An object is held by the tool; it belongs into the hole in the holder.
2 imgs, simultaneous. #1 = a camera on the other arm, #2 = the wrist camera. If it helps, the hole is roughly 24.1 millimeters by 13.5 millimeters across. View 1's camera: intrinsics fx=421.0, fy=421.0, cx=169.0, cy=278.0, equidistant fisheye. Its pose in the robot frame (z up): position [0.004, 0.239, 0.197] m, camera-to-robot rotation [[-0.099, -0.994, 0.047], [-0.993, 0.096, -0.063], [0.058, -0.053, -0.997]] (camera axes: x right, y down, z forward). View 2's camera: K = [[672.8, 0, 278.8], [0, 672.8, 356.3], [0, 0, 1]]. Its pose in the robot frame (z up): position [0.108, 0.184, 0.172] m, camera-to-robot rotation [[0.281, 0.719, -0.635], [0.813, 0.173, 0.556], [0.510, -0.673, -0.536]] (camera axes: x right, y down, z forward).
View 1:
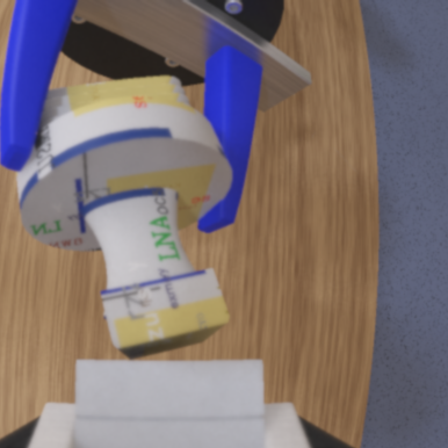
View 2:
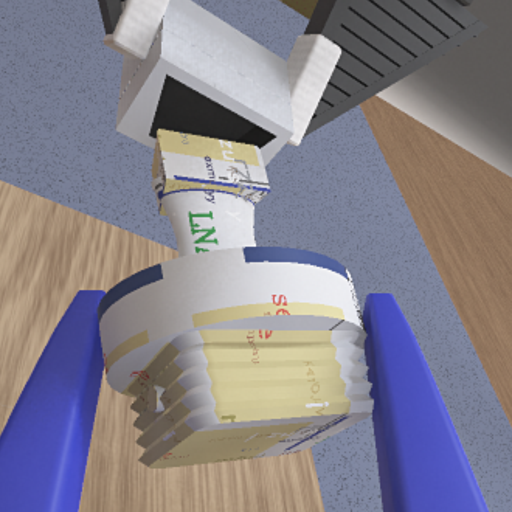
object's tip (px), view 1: (170, 343)
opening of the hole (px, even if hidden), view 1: (169, 366)
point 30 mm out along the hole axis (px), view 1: (169, 208)
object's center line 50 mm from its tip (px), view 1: (112, 139)
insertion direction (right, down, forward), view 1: [0.00, 0.96, -0.29]
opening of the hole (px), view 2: (205, 131)
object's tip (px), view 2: (198, 155)
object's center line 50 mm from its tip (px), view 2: (251, 404)
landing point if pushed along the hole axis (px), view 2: (198, 140)
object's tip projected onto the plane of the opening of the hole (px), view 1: (170, 367)
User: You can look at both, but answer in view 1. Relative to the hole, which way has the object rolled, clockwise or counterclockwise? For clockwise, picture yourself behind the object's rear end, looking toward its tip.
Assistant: counterclockwise
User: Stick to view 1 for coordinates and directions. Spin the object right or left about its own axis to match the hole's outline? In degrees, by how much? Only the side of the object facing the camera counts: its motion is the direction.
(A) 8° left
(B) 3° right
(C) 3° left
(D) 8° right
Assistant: A
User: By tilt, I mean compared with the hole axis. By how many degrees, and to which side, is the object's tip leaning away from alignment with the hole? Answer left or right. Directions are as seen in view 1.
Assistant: 16 degrees, right
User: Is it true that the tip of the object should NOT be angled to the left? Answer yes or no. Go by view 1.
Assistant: no
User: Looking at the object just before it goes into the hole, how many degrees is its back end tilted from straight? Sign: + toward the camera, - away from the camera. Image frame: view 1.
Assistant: -6°
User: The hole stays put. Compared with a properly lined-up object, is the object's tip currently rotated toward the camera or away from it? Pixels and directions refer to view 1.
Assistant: The tip is rotated 6° toward the camera.
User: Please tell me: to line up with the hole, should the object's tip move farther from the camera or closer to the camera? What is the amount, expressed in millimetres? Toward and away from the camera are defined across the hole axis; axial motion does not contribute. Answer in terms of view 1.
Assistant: closer, 2.4 mm
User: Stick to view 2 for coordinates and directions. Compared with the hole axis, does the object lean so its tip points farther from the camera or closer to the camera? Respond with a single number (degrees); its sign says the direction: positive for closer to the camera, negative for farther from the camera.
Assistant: 13
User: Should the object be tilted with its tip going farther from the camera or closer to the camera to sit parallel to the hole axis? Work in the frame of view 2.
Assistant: farther
